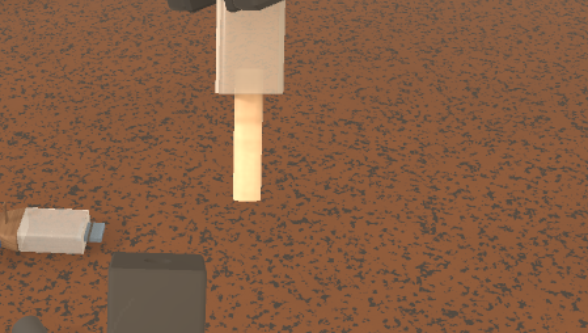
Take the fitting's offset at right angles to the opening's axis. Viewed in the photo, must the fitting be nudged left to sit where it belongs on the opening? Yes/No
Yes
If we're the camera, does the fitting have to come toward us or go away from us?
away from us
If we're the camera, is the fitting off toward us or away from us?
toward us
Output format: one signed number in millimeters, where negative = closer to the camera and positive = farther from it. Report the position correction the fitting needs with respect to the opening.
13
